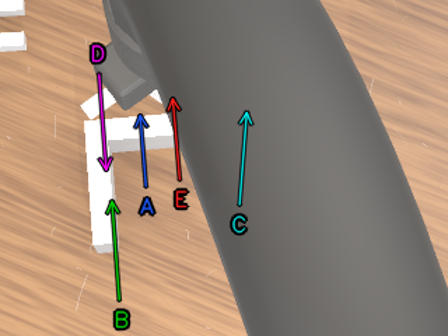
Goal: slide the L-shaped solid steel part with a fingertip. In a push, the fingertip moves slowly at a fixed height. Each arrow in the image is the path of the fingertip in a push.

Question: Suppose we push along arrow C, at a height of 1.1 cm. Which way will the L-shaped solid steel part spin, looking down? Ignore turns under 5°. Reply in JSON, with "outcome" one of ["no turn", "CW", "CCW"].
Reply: {"outcome": "CCW"}
